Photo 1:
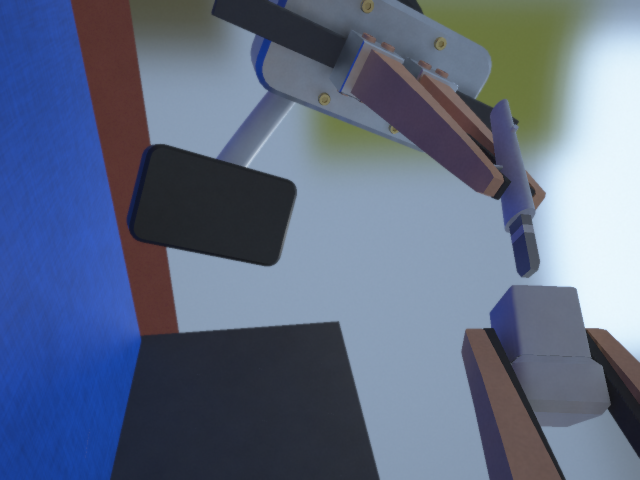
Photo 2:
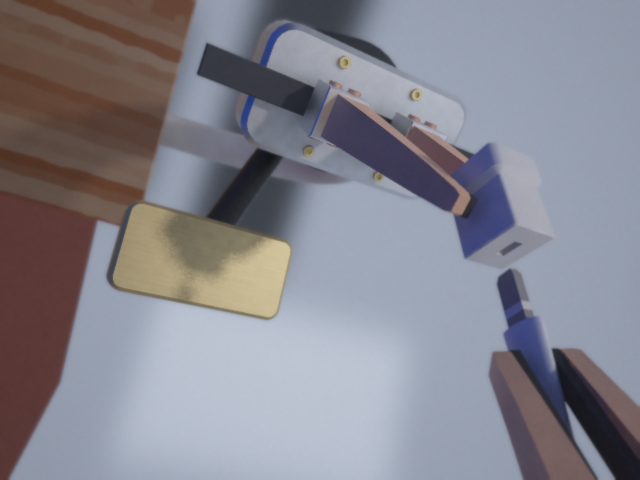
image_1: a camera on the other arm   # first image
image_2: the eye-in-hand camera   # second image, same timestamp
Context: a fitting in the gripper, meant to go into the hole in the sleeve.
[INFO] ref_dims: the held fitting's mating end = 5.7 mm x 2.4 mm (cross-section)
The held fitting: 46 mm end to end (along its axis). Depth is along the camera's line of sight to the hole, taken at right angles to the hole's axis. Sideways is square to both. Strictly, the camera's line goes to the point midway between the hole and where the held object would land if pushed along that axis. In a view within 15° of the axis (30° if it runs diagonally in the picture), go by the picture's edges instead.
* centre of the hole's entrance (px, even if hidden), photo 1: (529, 300)
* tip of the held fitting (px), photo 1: (529, 273)
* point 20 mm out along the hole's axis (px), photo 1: (516, 218)
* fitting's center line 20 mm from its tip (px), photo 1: (514, 194)
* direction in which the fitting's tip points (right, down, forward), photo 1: [-0.02, 0.88, -0.48]
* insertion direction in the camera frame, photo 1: [-0.04, 0.88, -0.48]
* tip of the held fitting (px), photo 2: (506, 272)
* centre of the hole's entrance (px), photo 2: (508, 249)
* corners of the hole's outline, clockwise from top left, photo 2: (495, 254), (514, 241), (522, 243), (503, 256)
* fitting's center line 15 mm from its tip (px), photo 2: (524, 335)
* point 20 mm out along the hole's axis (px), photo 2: (534, 331)
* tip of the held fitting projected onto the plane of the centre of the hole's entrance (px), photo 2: (501, 253)
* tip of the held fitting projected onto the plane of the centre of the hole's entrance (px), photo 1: (533, 296)
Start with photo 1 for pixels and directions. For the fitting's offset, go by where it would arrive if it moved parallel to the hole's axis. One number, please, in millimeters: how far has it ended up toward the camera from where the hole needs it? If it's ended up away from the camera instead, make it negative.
+2.1 mm
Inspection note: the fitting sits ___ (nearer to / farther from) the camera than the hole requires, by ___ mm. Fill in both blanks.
Nearer to, 2.1 mm
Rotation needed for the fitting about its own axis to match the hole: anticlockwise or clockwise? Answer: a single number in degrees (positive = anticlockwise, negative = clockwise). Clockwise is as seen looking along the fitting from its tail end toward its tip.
-8.2
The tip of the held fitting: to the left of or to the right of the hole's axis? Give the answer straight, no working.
right
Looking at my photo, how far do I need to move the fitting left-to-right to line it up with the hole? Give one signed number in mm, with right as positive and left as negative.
-0.8 mm
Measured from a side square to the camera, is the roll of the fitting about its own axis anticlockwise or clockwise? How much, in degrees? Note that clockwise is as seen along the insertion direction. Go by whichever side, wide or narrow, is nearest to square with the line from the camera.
30.8° anticlockwise
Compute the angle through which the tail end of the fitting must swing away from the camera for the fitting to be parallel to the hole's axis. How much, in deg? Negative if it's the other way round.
0.5
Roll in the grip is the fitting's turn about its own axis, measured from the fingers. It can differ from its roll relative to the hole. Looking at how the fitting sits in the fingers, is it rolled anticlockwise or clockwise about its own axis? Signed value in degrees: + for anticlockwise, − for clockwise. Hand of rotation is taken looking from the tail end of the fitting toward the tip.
-21.3
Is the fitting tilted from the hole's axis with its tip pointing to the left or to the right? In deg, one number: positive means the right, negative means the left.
1.0
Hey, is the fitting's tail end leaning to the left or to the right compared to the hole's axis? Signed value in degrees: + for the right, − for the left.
-1.0
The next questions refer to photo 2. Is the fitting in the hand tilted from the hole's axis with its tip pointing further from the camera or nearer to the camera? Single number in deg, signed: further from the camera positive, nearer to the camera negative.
0.9
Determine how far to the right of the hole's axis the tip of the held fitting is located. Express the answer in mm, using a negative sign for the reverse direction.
-1.9
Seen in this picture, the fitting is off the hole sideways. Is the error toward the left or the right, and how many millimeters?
Toward the left, 1.9 mm
